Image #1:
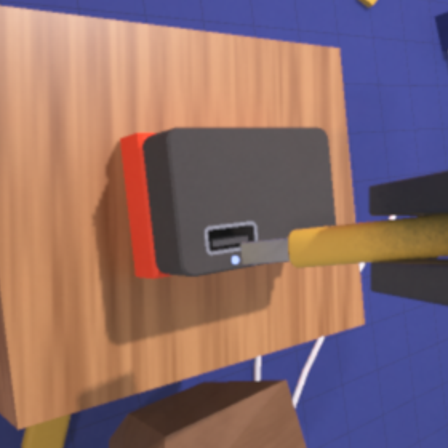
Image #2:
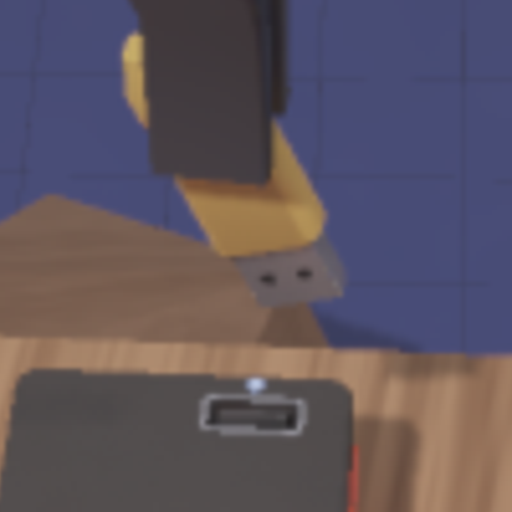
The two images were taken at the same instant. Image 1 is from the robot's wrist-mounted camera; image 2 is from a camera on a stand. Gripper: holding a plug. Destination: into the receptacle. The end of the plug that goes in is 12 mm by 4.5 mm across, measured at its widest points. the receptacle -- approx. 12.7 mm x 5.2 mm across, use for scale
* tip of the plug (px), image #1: [259, 253]
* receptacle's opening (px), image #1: [232, 237]
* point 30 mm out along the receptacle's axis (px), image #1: [308, 237]
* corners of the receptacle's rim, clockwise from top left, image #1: [207, 229], [253, 224], [255, 245], [209, 252]
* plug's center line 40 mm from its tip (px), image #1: [443, 235]
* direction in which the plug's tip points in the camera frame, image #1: [-0.89, 0.10, 0.44]
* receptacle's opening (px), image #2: [252, 414]
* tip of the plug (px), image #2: [304, 291]
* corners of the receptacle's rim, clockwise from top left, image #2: [208, 399], [299, 402], [297, 430], [205, 427]
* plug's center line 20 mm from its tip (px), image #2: [248, 193]
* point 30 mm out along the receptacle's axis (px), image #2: [248, 261]
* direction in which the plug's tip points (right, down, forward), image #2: [0.34, 0.65, 0.67]
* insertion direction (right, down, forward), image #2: [-0.01, 0.72, 0.70]
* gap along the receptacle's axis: 22 mm
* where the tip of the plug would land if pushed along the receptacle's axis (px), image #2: [305, 404]
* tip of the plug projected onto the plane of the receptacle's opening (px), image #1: [206, 251]
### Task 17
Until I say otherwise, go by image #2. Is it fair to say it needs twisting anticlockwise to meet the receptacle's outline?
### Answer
Yes
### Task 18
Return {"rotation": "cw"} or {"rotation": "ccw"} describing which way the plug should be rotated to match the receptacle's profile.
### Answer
{"rotation": "ccw"}
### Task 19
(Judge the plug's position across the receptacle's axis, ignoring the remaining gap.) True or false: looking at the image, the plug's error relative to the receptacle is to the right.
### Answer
True
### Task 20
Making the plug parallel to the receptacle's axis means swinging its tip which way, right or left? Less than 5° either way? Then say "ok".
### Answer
left
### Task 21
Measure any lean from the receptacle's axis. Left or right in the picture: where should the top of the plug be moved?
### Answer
Right
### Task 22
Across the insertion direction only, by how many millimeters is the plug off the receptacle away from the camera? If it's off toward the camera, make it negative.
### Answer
+2 mm
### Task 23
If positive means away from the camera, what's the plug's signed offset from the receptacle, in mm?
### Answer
+2 mm
